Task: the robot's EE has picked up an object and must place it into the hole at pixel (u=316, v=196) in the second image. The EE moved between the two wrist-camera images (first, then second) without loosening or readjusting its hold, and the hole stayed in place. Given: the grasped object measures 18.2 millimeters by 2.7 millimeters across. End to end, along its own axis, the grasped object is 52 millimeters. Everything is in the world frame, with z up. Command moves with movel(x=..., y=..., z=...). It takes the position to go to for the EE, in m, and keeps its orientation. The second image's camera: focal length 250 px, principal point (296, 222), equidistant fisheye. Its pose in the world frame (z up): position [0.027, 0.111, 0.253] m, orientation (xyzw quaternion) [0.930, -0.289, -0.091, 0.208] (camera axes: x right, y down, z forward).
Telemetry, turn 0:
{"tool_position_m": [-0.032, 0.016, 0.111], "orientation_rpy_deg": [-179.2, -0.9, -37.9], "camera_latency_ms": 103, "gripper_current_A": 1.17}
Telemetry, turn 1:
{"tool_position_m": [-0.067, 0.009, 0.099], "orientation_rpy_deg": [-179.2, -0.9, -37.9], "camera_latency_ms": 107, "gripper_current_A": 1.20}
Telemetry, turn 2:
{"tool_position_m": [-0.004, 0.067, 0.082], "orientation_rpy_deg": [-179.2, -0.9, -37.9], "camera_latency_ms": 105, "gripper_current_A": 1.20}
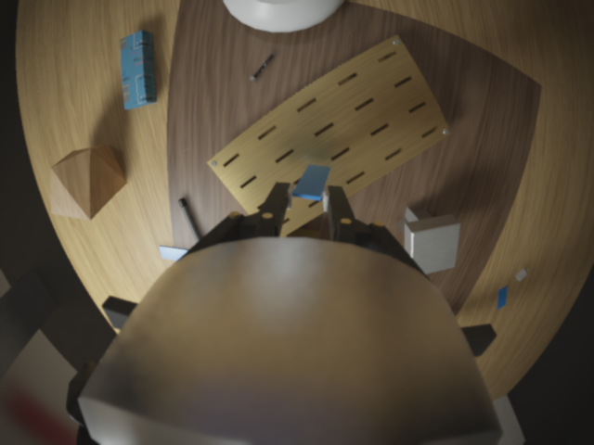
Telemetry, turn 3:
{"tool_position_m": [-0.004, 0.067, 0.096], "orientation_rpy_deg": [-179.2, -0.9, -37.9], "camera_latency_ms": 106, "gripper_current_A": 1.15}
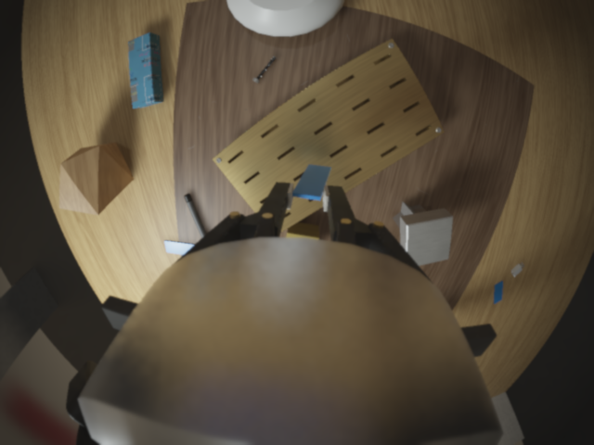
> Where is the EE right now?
[-0.004, 0.067, 0.096]
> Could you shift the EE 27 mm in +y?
movel(x=-0.004, y=0.094, z=0.096)
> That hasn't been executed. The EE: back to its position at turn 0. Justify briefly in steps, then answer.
Now at [-0.004, 0.067, 0.096]
Move by [-0.028, -0.051, 0.015]
x: -0.004 - 0.028 = -0.032
y: 0.067 - 0.051 = 0.016
z: 0.096 + 0.015 = 0.111
So: movel(x=-0.032, y=0.016, z=0.111)
